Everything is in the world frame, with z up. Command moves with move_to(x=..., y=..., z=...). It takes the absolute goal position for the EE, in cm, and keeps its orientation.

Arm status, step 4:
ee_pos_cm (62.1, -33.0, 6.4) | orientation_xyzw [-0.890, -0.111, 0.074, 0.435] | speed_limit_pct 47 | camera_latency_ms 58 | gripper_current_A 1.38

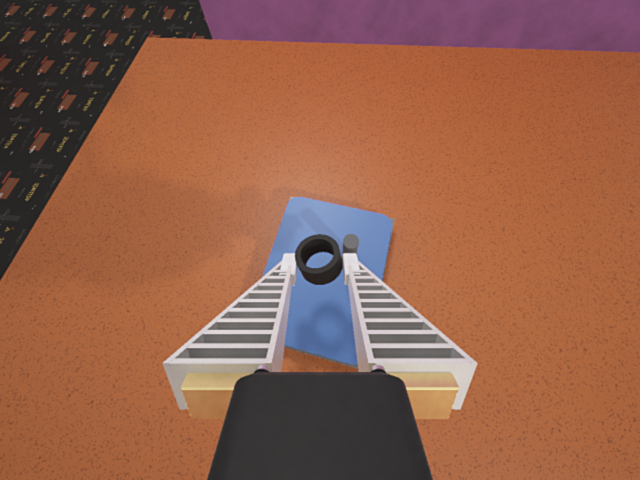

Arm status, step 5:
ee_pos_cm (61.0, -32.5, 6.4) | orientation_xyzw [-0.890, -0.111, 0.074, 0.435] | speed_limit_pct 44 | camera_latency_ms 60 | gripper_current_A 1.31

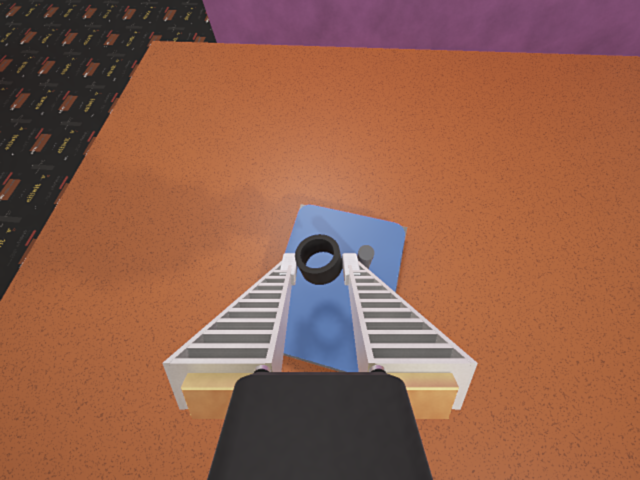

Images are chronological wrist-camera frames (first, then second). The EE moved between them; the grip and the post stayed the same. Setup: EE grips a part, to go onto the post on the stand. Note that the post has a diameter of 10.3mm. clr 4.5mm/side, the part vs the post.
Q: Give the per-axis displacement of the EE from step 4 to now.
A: (-1.1, 0.5, 0.0)

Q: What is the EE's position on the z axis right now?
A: 6.4

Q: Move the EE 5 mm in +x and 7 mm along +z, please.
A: move_to(x=61.5, y=-32.5, z=7.1)
